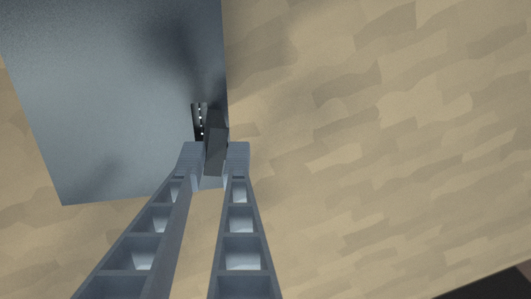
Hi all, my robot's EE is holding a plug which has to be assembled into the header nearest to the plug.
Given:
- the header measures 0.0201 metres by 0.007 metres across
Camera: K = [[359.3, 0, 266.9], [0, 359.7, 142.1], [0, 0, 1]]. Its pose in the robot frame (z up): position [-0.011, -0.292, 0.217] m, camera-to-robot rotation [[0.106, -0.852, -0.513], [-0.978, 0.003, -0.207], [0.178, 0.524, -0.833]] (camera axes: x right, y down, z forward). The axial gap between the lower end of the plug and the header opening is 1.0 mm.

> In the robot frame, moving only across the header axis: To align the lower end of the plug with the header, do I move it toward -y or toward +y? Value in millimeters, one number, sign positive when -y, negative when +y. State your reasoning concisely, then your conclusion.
Move to the right ≈ -4.7 mm, along [0.08, -1.00, 0.00]
Move further from the camera ≈ -3.1 mm, along [-1.00, -0.08, 0.00]
y: -4.7 × -1.0 + -3.1 × -0.08 = 4.9 mm
Answer: -4.9
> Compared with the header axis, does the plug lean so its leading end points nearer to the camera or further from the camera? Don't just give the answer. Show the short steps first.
If it were straight, the plug would be seen about 30° from end-on
It's seen about 25° from end-on
Its back end leans 30 - 25 = 5° nearer to the camera, so its leading end points further from the camera
Answer: further
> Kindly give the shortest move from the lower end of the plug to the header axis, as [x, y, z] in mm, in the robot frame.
[2.7, 4.9, 0.0]
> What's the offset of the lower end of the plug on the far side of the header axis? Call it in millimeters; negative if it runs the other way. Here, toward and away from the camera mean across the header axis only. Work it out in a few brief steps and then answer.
Leading end at (211, 129), header at (200, 123)
Gap along the axis ≈ 1.0 mm
Pushed straight in, it lands at (211, 128)
Its miss has a component of 6.1 px further from the camera
Scale that way ≈ 1.96 px/mm
Offset = 6.1 / 1.96 = 3.1 mm
Answer: 3.1
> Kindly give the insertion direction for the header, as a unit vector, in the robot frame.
[0.00, 0.00, -1.00]
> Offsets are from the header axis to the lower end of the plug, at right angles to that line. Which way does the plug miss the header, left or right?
right
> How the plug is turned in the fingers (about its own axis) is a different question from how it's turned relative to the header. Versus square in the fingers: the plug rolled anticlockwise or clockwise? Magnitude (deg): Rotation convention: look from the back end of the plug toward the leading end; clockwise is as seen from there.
12° clockwise
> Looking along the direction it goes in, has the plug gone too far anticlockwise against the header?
No
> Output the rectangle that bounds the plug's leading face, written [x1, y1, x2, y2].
[201, 108, 222, 149]
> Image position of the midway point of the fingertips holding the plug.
(217, 149)
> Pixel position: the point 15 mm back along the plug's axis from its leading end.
(214, 145)
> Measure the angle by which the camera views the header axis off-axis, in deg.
29
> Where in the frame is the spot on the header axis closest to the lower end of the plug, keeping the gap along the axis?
(200, 124)
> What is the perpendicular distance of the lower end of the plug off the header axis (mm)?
5.6
